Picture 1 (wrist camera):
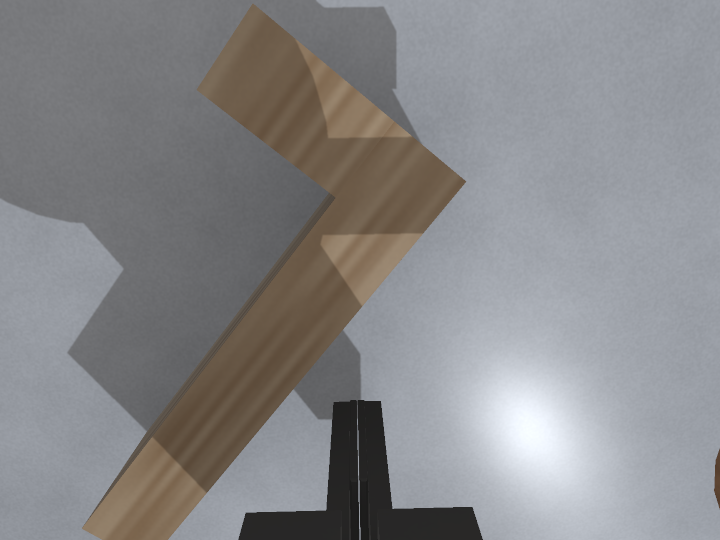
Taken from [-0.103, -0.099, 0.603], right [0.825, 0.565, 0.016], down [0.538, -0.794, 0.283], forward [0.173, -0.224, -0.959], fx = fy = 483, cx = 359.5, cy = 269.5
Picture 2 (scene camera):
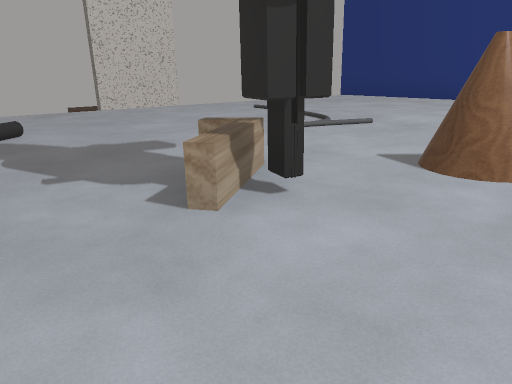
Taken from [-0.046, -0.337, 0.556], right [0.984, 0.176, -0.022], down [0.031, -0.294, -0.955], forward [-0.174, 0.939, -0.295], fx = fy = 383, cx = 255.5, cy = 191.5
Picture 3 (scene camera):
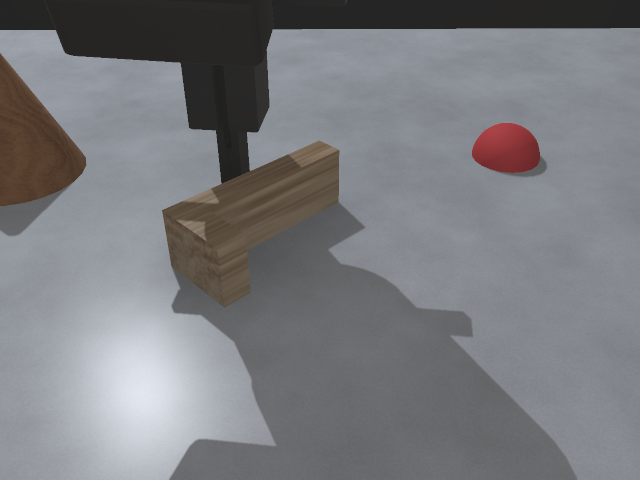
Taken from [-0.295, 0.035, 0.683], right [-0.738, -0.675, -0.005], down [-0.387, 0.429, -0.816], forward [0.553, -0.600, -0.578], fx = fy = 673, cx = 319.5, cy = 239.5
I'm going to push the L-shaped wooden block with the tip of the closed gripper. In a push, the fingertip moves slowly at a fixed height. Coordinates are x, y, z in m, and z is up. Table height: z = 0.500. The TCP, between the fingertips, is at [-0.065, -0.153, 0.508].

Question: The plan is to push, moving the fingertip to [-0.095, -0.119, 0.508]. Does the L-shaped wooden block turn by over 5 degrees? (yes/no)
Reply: yes
